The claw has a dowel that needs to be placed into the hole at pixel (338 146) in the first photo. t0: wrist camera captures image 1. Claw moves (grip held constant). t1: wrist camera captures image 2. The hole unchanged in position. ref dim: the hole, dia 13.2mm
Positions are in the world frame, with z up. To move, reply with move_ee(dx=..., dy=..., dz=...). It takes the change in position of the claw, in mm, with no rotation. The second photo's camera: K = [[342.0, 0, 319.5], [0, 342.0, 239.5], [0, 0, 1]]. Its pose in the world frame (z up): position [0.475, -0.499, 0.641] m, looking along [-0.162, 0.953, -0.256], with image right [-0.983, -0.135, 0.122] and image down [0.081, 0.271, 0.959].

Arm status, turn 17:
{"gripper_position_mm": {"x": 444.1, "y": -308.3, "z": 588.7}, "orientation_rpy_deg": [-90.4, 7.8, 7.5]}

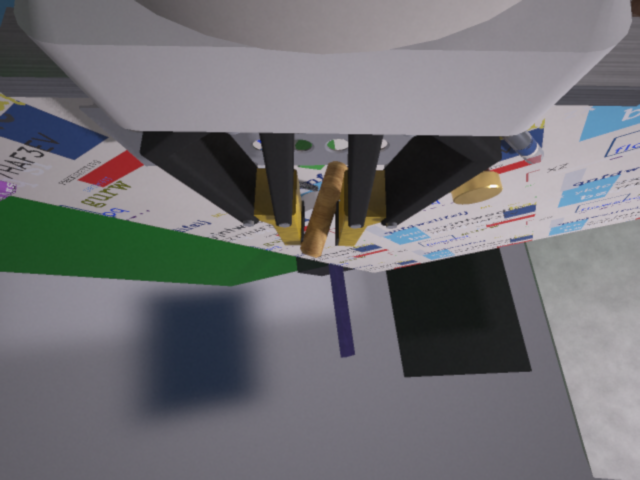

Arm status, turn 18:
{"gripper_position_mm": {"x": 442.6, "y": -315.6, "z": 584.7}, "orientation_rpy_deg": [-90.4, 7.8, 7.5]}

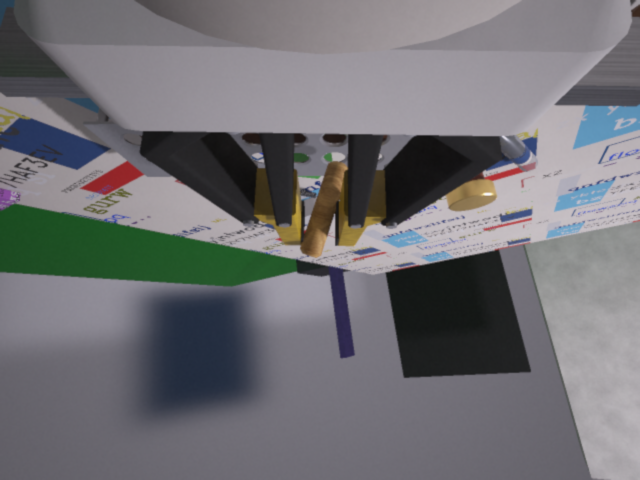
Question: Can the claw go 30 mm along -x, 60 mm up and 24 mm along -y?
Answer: move_ee(dx=-30.0, dy=-24.0, dz=60.0)

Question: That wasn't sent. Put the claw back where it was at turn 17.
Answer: move_ee(dx=1.5, dy=7.3, dz=4.0)
